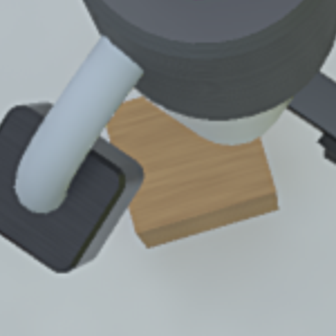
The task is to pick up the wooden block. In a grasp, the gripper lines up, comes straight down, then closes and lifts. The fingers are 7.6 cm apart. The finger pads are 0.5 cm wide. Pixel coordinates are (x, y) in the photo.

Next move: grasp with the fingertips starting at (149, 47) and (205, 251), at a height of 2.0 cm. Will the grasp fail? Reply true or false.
false
